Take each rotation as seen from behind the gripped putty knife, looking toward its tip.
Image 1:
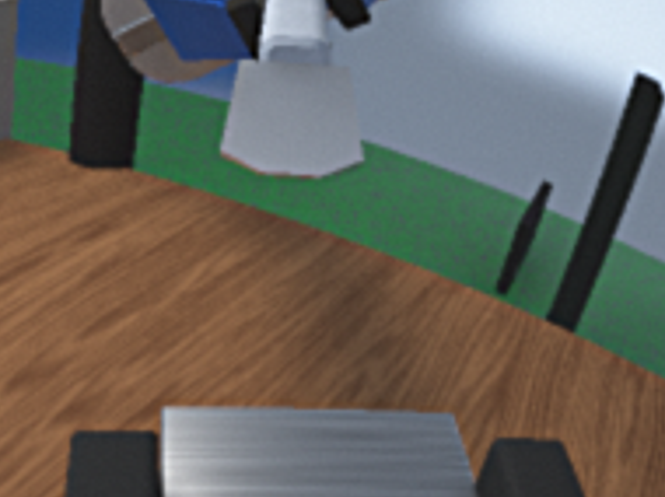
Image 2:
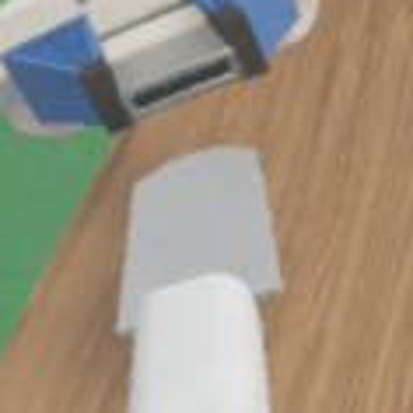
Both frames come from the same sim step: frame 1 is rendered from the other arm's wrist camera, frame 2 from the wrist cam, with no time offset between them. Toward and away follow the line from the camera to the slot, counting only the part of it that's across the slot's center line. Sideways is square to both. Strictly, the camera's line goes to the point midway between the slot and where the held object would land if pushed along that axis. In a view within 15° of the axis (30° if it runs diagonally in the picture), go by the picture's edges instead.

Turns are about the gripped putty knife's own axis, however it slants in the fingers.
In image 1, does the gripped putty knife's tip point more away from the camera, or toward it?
Toward
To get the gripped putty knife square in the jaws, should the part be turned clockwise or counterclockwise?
Clockwise
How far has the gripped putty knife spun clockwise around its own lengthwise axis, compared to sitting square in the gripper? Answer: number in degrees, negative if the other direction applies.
-26.9
